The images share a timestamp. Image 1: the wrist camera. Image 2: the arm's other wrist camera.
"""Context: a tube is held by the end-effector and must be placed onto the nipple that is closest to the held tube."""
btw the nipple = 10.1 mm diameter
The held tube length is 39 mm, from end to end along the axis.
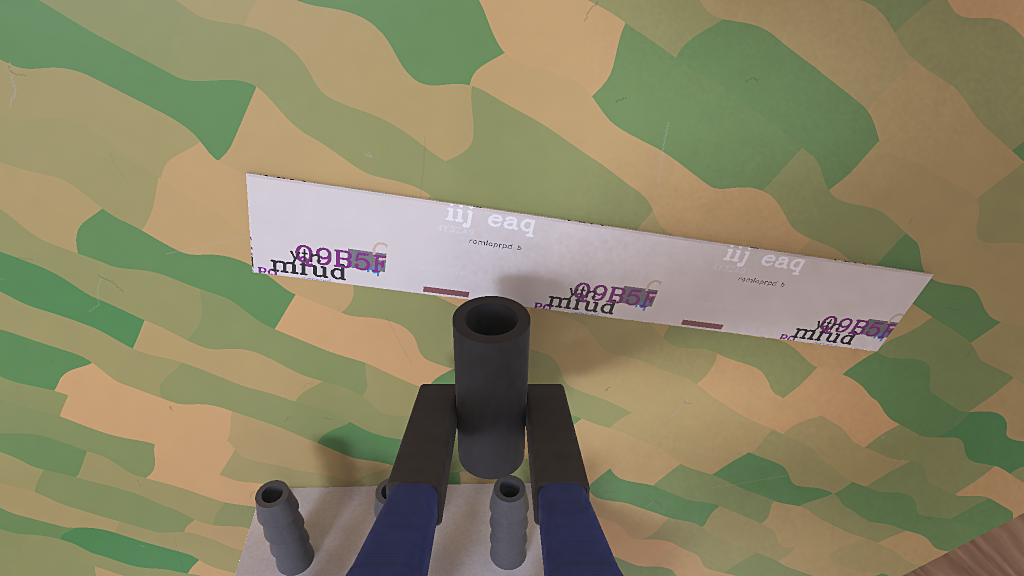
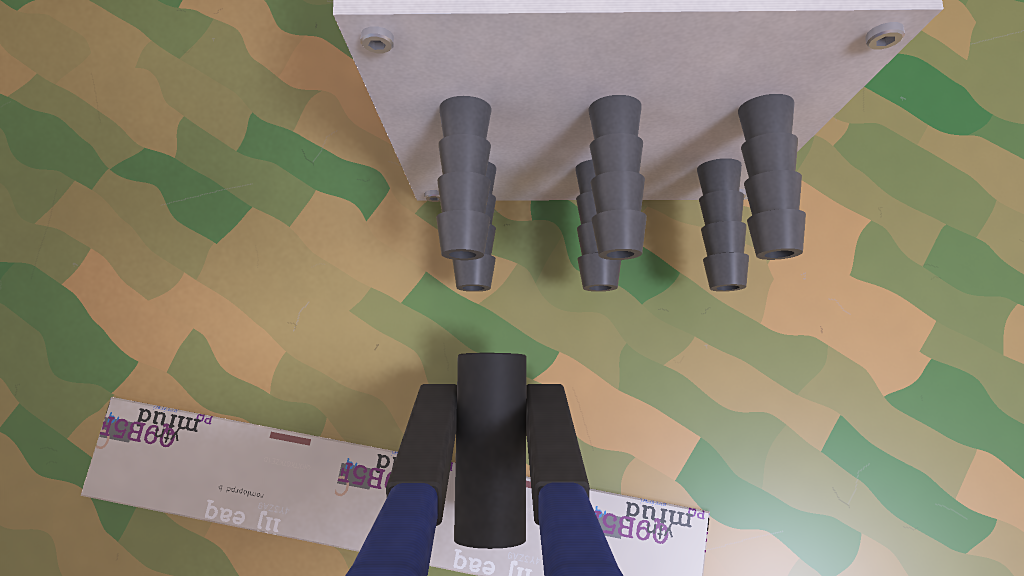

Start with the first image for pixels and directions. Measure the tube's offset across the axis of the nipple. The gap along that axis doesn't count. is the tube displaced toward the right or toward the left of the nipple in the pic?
toward the left
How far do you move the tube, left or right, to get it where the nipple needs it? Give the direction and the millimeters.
4.4 mm right
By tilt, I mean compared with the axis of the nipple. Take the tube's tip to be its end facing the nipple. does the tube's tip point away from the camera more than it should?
no
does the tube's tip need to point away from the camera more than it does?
yes
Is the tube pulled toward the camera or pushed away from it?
pulled
